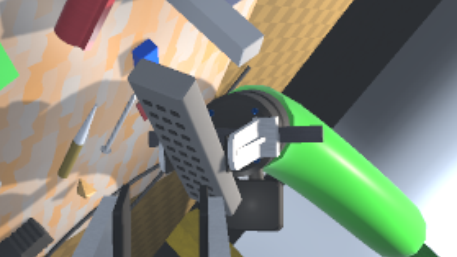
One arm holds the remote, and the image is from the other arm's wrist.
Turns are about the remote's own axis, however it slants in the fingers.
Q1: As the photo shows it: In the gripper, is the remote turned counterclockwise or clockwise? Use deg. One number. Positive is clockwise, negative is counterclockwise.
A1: 26
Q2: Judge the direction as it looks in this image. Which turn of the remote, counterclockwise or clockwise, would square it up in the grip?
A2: counterclockwise
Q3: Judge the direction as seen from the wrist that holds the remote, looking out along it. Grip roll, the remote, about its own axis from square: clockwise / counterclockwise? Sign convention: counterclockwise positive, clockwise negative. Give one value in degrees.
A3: 26
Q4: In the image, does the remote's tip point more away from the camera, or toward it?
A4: toward
